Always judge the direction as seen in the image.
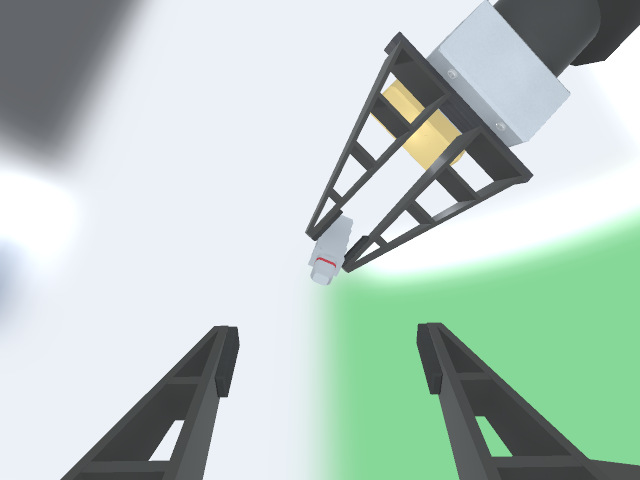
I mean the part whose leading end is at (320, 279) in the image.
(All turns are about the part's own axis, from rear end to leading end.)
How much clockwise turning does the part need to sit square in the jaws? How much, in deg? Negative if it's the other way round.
21
